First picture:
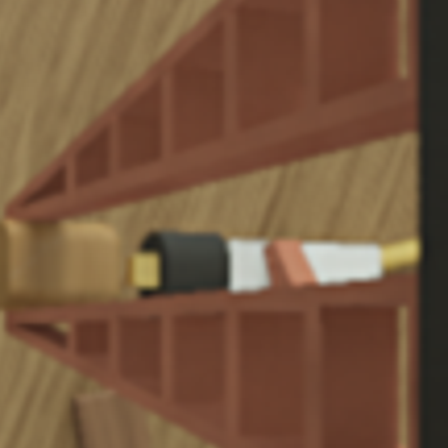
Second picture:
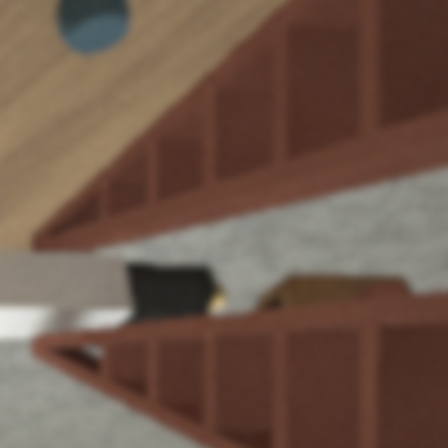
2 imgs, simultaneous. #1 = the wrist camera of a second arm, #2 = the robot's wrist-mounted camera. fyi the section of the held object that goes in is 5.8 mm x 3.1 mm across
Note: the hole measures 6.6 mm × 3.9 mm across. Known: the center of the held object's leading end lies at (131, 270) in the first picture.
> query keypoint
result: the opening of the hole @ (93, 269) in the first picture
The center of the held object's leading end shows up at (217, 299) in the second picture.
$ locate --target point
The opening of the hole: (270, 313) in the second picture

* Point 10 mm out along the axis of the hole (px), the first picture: (138, 270)
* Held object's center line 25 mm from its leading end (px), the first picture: (235, 273)
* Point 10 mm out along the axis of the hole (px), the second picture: (220, 312)
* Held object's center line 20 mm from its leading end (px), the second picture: (113, 297)
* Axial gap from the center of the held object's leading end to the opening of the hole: 10 mm
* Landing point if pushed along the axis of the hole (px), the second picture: (267, 299)
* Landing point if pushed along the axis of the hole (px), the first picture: (86, 269)
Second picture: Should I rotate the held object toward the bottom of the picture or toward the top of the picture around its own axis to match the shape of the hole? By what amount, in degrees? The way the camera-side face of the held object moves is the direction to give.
Can't tell exactly from this view: probably between 22° up and 13° down. A closer look or another angle would help.
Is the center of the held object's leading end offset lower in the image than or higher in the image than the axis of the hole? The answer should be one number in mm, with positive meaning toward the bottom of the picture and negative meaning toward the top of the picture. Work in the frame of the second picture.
-2
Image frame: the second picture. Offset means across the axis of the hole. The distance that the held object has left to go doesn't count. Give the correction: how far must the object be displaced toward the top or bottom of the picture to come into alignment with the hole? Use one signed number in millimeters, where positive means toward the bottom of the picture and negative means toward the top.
+2 mm
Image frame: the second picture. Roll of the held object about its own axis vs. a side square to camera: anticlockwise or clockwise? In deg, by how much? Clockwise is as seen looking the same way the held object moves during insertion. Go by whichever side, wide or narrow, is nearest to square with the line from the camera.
Can't tell exactly from this view: probably between 3° anticlockwise and 57° anticlockwise. A closer look or another angle would help.
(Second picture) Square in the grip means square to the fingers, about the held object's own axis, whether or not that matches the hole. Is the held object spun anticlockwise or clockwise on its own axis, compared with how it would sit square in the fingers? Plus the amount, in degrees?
Unclear from this view: probably between 12° anticlockwise and 48° anticlockwise. A closer look or another angle would help.
